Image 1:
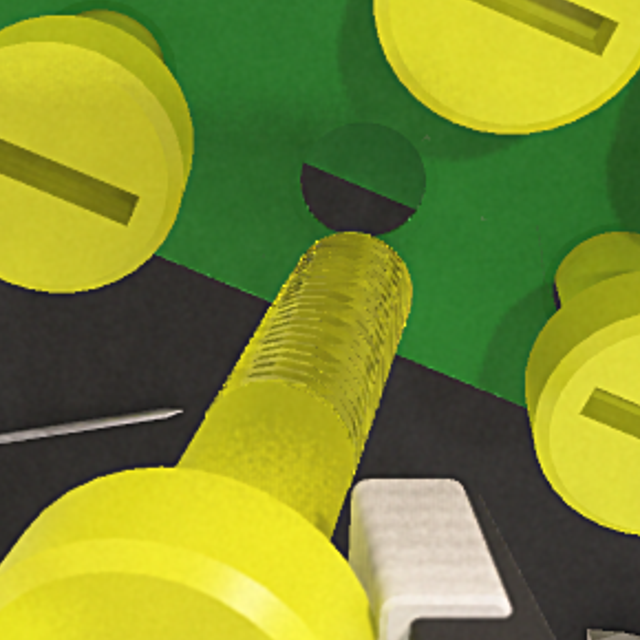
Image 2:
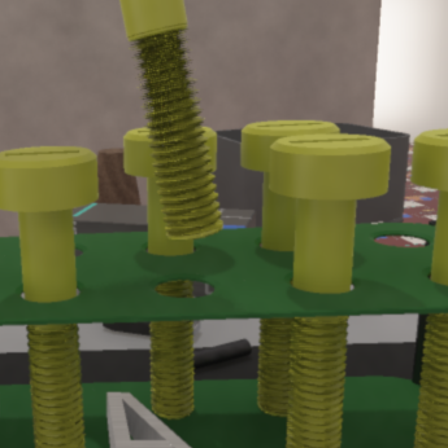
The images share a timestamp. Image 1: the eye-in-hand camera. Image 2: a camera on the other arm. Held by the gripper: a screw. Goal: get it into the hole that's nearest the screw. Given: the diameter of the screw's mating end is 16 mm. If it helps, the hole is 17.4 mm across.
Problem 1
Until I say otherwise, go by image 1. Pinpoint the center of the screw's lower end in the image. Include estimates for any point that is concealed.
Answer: (352, 287)

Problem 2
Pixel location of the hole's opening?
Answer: (362, 183)

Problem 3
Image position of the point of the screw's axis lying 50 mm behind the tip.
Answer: (281, 441)

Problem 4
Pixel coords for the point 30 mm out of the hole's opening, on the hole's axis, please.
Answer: (363, 271)

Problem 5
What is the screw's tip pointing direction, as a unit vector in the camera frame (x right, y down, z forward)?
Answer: [0.24, -0.31, 0.92]

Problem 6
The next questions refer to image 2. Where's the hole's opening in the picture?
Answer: (184, 285)

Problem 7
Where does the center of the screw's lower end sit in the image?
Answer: (194, 232)

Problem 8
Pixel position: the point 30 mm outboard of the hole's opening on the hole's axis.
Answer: (183, 183)

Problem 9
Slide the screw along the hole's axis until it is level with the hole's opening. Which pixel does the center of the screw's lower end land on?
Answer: (194, 294)

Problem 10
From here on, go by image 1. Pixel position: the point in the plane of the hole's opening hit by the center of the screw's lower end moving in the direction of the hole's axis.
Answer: (353, 235)

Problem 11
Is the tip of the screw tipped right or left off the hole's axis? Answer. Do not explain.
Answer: right

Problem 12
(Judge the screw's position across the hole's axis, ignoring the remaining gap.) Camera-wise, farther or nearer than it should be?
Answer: Farther

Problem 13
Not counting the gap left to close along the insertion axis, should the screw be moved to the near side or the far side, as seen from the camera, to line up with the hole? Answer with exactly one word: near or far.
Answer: near

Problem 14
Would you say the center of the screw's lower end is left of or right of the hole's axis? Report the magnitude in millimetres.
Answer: left, 1.3 mm

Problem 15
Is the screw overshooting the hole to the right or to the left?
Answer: left

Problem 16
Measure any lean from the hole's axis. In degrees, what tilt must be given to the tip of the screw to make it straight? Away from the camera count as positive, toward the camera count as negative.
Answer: -6°

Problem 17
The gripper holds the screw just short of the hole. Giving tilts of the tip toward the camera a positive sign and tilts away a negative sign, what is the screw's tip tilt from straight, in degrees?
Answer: -6°

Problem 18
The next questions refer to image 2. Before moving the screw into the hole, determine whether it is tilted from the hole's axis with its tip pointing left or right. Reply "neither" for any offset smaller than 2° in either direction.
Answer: right

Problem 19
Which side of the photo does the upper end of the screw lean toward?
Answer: The left.

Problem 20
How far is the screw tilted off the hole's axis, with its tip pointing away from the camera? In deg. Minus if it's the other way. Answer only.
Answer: -1
